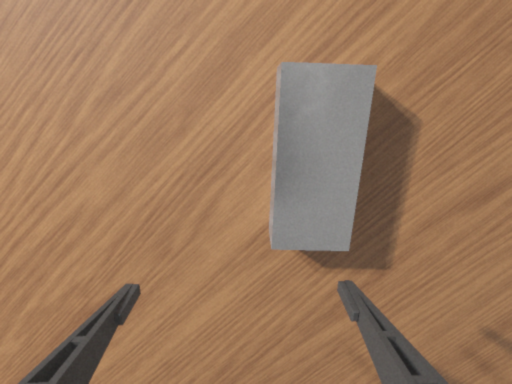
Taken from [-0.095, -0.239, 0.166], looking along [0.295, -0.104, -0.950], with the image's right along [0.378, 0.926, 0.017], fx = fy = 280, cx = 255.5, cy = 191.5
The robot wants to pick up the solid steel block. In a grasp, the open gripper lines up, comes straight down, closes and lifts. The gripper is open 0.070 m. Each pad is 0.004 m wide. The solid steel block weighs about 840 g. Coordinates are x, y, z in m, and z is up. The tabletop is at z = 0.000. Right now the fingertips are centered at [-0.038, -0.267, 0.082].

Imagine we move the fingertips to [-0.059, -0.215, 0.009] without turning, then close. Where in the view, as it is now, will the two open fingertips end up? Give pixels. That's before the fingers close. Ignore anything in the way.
[251, 146] and [376, 145]

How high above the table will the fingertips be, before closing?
0.009 m

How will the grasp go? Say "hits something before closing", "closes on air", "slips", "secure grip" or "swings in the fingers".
secure grip

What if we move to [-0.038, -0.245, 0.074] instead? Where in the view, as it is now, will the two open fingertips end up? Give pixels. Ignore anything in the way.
[200, 255] and [387, 253]

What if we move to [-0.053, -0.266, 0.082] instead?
[120, 253] and [326, 250]

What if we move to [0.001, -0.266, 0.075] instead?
[194, 350] and [360, 347]

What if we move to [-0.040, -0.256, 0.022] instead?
[196, 210] and [323, 208]
